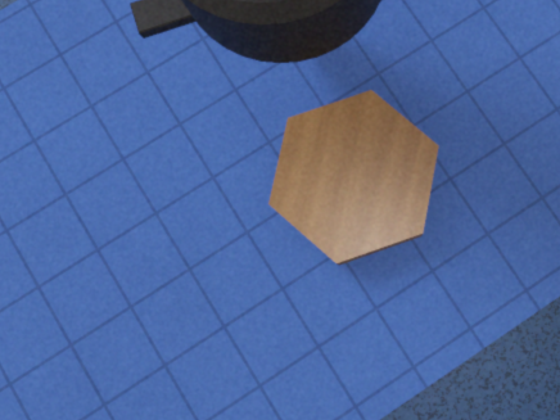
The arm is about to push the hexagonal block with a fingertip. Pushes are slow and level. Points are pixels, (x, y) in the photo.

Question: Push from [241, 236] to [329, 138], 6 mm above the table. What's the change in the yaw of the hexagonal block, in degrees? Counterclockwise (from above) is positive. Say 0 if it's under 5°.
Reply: -41
